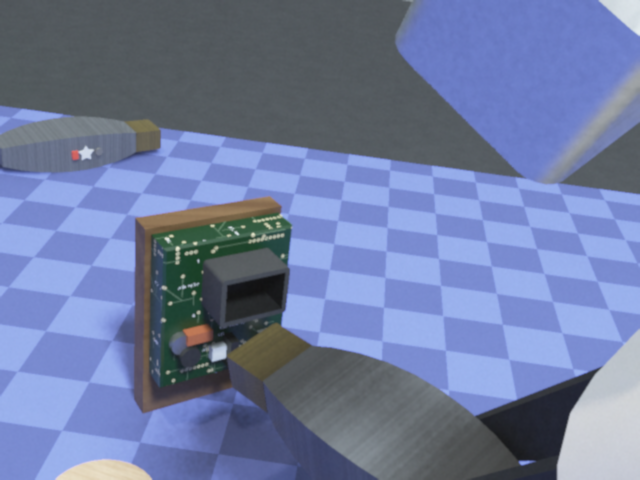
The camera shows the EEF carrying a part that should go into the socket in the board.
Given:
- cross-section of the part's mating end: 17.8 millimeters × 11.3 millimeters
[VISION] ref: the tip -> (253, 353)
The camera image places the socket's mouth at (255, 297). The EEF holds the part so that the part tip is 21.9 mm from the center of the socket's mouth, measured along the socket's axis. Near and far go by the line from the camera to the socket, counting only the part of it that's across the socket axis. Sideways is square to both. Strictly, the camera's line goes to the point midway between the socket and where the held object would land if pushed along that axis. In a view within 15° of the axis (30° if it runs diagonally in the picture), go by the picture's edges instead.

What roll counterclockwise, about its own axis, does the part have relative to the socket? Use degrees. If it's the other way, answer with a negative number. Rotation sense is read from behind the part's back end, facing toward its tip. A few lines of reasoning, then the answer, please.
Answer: Across its tip, its midline runs from (229, 370) to (275, 338)
Matched to the socket, that would run from (228, 364) to (276, 343)
So it's rolled about 12° counterclockwise
=> 12
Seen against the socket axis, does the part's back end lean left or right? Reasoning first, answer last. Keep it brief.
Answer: Tip at (253, 353)
50 mm back along its center line: (391, 447)
If it were straight, that would be at (355, 473)
The difference has a component of 44.0 px right
At about 4.35 px/mm, that's 44.0 / 4.35 = 10.1 mm
Its back end leans asin(10.1 / 50) = 12° that way, so its tip points left
=> Right
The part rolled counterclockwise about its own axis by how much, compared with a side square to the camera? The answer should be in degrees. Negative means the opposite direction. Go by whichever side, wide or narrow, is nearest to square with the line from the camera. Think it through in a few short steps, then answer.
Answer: Across its tip, its midline runs from (229, 370) to (275, 338)
Square to the camera, that would run from (235, 379) to (270, 327)
So it's rolled about 33° clockwise
=> -33
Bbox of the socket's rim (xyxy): [224, 272, 285, 322]
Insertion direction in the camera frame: [-0.53, -0.45, 0.72]
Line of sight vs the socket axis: 43°
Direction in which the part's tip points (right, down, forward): [-0.70, -0.36, 0.61]
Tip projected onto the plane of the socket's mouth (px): (217, 312)
